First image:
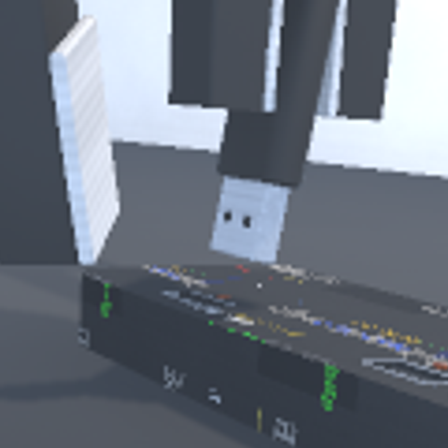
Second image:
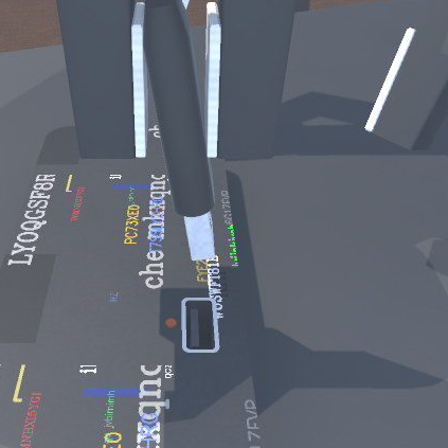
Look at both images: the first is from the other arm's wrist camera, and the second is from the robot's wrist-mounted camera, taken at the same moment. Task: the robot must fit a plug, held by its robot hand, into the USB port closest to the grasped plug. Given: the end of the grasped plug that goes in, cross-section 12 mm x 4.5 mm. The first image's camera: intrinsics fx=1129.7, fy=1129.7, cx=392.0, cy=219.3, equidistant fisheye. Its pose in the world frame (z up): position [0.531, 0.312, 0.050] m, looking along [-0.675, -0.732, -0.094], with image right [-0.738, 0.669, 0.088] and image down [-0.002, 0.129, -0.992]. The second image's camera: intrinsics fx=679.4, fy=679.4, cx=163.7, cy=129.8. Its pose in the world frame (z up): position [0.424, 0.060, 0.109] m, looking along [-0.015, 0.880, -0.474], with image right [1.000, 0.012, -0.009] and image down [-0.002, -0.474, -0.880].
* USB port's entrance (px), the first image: (197, 298)
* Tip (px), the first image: (241, 256)
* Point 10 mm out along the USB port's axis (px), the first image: (201, 239)
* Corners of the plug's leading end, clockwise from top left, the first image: (209, 249), (231, 253), (275, 264), (251, 260)
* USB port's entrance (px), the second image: (199, 323)
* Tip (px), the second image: (202, 241)
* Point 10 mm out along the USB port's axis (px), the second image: (200, 282)
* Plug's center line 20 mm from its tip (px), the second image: (187, 155)
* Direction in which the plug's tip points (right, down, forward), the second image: [0.16, 0.87, 0.47]
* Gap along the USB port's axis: 0.9 cm
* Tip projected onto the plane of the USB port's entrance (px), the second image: (201, 277)
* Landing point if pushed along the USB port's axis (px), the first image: (237, 314)
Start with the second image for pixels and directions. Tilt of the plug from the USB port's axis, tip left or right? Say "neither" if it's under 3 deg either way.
Right
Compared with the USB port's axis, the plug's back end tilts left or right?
Left
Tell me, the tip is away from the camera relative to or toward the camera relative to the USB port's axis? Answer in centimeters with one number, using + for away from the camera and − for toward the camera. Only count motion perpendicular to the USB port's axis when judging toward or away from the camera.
1.3
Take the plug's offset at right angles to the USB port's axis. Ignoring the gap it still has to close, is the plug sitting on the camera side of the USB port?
No
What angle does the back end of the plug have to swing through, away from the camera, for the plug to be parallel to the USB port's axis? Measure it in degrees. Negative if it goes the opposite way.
0.6
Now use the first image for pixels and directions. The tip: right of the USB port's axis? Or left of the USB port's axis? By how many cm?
0.7 cm right
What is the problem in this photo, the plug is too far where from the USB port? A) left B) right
B
